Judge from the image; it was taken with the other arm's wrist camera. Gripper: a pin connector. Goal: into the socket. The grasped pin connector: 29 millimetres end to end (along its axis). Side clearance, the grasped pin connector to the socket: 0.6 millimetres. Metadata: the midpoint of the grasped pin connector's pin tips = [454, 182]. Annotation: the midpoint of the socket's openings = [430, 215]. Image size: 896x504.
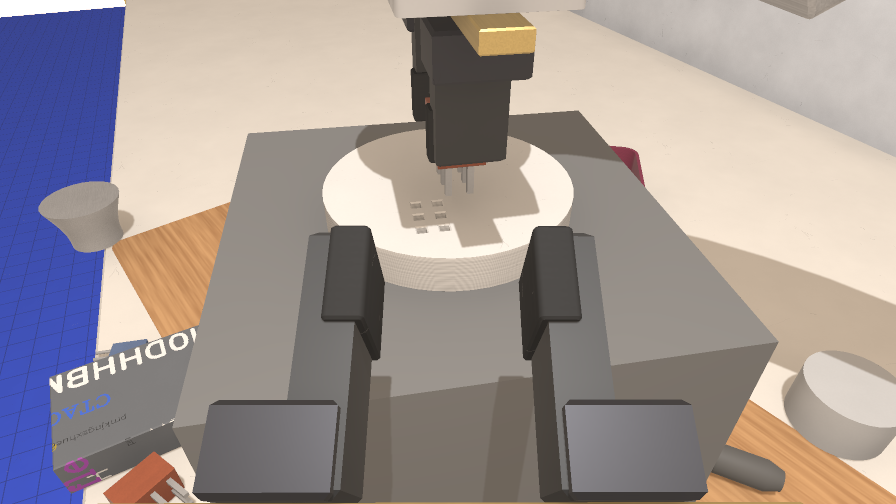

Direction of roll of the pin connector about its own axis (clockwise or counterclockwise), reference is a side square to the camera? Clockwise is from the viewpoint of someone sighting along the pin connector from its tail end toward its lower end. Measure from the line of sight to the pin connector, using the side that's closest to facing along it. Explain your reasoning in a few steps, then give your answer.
Across its lower end, its midline runs from [441, 183] to [468, 180]
Square to the camera, that would run from [440, 182] to [468, 182]
So it's rolled about 12° counterclockwise
So: Counterclockwise

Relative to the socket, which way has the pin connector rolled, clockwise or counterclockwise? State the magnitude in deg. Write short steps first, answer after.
Across its lower end, its midline runs from [441, 183] to [468, 180]
Matched to the socket, that would run from [440, 183] to [468, 180]
So it's rolled about 2° counterclockwise
So: 2° counterclockwise

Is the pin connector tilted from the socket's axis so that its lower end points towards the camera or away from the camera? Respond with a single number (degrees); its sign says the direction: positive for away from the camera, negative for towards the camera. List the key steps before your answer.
If it were straight, the pin connector would be seen about 59° from end-on
It's seen about 59° from end-on
Its tail end leans 59 - 59 = 0°
So: 0

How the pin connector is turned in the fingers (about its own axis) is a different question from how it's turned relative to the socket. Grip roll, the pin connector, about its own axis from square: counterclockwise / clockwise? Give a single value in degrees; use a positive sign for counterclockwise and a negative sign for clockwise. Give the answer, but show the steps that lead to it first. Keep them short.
Across its lower end, its midline runs from [441, 183] to [468, 180]
Square in the fingers, that would run from [441, 183] to [468, 180]
So it's rolled about 0°
So: 0

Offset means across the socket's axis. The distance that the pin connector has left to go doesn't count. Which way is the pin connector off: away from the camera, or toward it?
away

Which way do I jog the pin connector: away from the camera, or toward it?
toward

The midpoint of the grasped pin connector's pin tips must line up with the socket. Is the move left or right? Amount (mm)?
9.1 mm left

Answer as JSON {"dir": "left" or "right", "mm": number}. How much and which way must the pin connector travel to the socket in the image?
{"dir": "left", "mm": 9.1}

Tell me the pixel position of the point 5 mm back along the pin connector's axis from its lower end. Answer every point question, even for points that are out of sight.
[454, 170]

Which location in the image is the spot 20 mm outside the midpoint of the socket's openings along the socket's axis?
[428, 166]

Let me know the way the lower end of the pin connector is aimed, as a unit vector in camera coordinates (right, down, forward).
[-0.01, 0.79, 0.61]

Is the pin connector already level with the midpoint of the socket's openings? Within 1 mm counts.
No

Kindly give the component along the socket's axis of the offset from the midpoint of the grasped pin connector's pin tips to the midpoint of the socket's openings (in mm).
4.7

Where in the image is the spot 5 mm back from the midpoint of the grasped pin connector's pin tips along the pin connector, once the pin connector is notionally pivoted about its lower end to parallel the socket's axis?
[454, 170]

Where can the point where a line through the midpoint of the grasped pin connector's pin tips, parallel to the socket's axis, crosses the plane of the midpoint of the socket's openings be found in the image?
[454, 192]

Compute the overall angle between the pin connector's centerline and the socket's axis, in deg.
0
